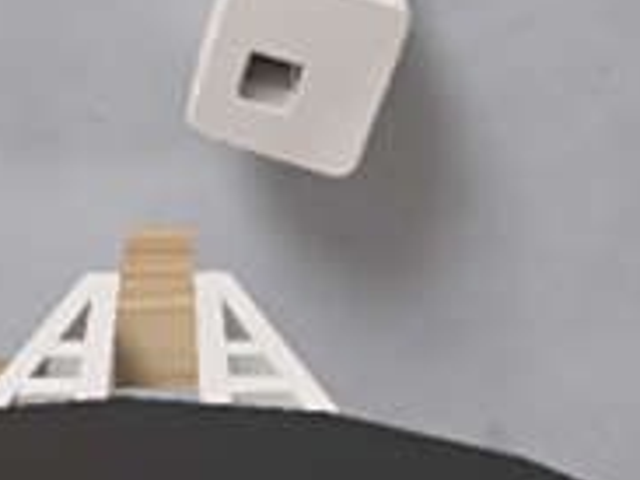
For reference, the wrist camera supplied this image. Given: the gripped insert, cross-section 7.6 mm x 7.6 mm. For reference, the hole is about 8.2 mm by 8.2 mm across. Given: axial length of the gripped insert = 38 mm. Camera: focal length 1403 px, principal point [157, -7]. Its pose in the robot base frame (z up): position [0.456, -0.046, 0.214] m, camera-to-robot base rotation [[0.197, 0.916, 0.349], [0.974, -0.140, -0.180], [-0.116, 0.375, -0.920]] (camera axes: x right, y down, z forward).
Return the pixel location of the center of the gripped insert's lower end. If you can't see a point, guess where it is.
[160, 259]
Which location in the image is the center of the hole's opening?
[269, 82]
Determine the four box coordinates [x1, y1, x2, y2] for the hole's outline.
[235, 51, 304, 114]
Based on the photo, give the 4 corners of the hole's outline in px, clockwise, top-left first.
[251, 51], [304, 67], [287, 114], [235, 98]
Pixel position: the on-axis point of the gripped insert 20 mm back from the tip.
[158, 300]
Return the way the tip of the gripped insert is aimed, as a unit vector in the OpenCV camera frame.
[0.01, -0.03, 1.00]
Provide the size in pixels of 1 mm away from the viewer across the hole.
6.1
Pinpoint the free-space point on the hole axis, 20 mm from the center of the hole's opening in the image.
[263, 147]
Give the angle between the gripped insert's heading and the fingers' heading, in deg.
12.5
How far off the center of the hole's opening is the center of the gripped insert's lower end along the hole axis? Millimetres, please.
44.5 mm
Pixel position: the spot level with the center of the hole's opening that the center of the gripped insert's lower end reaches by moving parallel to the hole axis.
[194, 96]
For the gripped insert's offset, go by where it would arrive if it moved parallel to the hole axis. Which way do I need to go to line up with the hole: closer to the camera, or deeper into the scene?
Closer to the camera.
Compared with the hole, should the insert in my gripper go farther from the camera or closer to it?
It should go closer to the camera.
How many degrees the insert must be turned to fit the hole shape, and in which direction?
17.6° clockwise
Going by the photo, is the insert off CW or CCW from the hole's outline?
It's off 17.6° CCW.
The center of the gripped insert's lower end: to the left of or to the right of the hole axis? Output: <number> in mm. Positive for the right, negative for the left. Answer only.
-10.8
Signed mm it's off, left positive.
10.8 mm
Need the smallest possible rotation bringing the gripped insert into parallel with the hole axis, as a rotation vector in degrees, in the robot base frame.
[10, 19, 0]
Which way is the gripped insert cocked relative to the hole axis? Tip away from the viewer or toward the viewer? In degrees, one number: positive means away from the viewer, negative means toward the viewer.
21.3
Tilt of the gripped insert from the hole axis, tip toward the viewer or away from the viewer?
Away
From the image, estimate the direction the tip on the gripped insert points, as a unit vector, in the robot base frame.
[0.33, -0.17, -0.93]
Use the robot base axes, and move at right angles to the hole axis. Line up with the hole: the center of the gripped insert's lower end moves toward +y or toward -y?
+y
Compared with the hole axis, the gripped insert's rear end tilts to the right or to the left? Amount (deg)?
3.2 degrees right
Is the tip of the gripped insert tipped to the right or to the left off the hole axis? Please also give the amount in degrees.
3.2 degrees left
